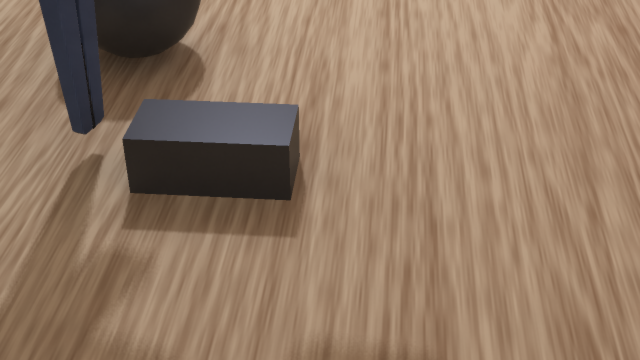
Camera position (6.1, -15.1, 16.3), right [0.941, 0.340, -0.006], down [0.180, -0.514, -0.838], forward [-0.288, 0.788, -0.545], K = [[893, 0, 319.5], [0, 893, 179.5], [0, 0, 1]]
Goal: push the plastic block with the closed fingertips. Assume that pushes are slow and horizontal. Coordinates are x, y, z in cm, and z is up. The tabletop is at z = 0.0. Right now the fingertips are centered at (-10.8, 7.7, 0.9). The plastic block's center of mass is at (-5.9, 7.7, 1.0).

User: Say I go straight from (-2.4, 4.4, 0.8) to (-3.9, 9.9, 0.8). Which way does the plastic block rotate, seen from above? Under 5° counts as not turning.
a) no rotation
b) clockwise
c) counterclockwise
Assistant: c
